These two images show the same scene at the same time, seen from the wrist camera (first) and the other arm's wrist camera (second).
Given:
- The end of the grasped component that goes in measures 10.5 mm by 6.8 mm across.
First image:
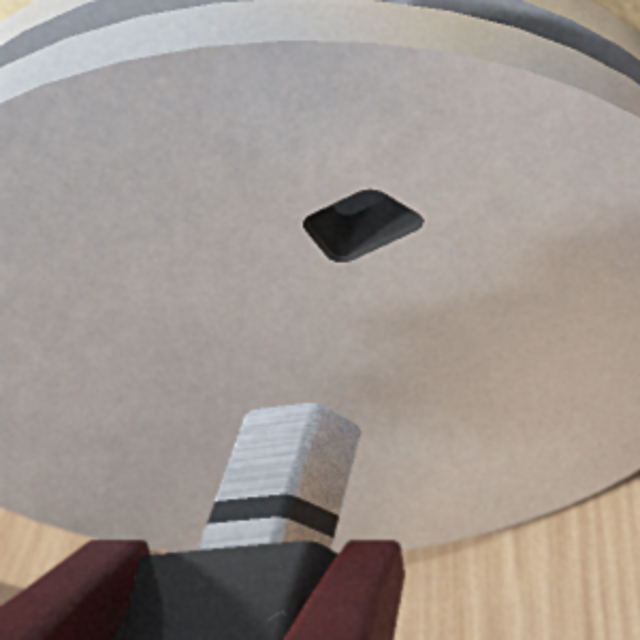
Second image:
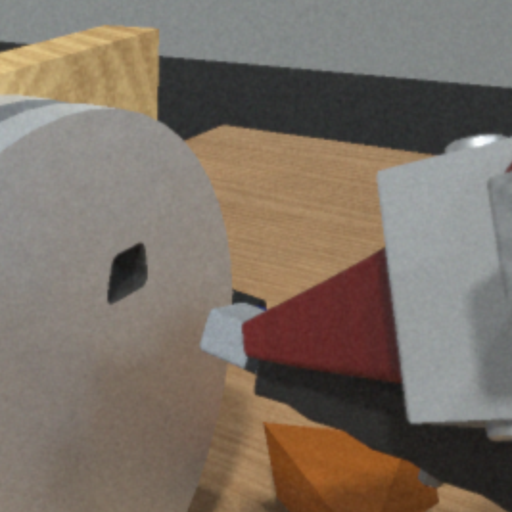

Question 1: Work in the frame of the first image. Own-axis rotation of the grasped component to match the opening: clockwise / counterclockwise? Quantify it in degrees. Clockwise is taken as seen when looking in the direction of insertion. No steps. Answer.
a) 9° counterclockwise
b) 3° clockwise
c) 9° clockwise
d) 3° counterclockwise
a

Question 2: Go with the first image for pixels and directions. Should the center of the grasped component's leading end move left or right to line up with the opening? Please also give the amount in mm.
3.8 mm right

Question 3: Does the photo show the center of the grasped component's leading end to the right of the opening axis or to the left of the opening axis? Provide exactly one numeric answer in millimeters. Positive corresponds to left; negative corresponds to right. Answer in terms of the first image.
3.8
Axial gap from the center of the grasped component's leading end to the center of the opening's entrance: 21.4 mm
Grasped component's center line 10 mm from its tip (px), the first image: (266, 527)

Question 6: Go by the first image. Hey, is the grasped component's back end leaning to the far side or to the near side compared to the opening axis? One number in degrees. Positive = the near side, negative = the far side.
-8
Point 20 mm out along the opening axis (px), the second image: (236, 301)
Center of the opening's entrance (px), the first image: (360, 225)
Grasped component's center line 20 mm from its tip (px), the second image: (341, 373)
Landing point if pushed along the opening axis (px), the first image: (321, 253)
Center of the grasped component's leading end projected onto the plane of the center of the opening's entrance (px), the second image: (107, 291)

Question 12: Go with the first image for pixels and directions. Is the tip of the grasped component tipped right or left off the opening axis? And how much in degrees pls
10° right

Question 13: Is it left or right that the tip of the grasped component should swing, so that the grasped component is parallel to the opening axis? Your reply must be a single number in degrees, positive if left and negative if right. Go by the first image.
10
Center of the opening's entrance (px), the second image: (128, 272)
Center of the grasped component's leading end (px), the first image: (300, 420)
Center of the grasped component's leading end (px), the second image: (224, 325)
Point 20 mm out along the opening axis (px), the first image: (346, 378)

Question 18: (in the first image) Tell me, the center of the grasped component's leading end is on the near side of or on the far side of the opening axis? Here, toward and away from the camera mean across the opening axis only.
Far side

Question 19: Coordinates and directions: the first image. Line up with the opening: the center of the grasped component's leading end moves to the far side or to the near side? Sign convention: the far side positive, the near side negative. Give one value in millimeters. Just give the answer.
-5.2

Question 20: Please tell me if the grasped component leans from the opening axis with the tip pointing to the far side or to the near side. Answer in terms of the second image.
Far side

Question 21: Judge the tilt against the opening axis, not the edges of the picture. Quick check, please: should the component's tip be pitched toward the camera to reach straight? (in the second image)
Yes
